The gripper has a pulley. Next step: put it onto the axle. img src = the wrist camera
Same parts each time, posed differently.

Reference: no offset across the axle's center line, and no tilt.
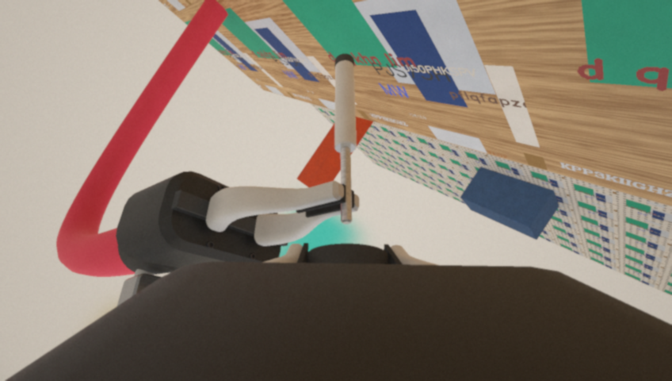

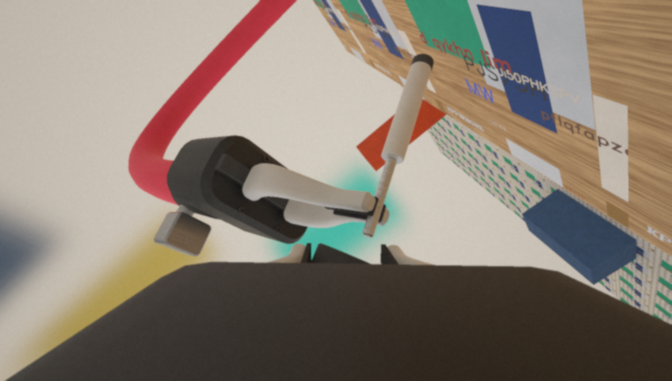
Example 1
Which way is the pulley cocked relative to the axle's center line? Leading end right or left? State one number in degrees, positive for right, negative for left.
3
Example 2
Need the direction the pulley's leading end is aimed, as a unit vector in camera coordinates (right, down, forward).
[0.39, -0.90, 0.18]
